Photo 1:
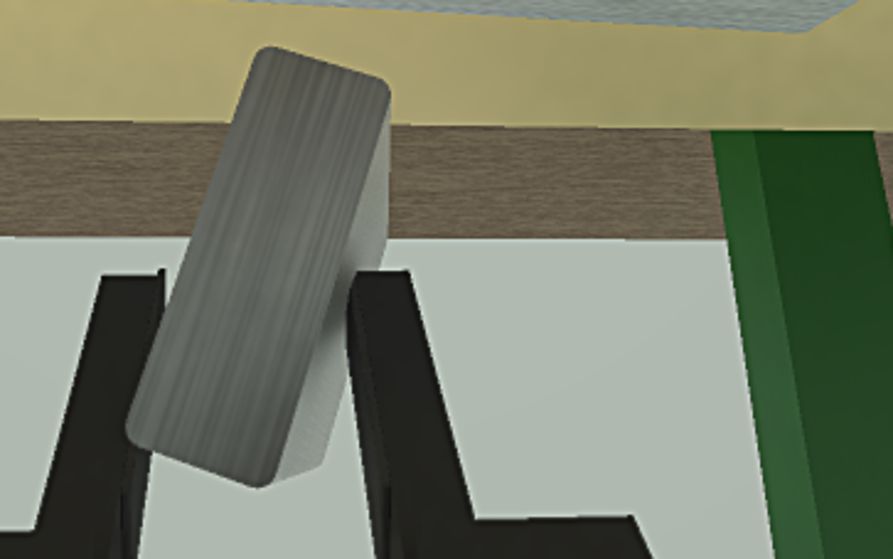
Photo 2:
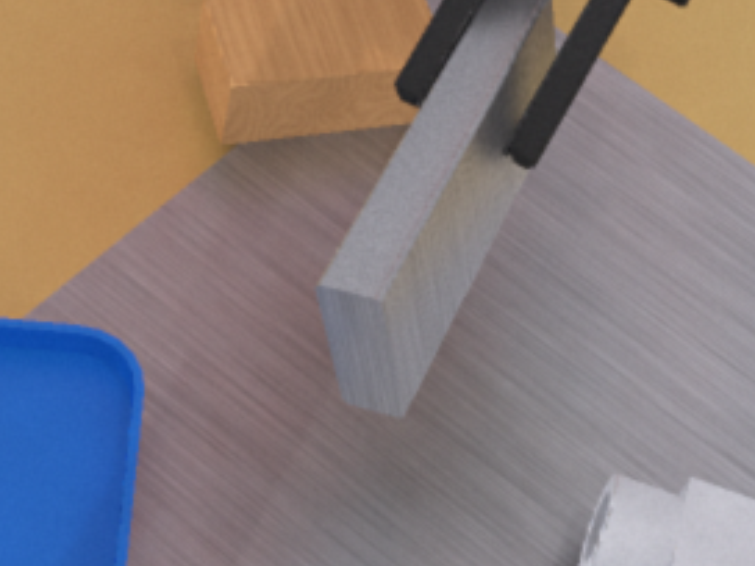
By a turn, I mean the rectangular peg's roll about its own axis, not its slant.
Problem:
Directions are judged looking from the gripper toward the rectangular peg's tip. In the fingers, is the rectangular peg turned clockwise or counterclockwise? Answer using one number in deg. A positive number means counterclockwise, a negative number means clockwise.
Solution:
-19

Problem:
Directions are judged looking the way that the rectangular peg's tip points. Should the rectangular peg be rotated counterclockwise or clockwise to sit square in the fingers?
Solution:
Counterclockwise
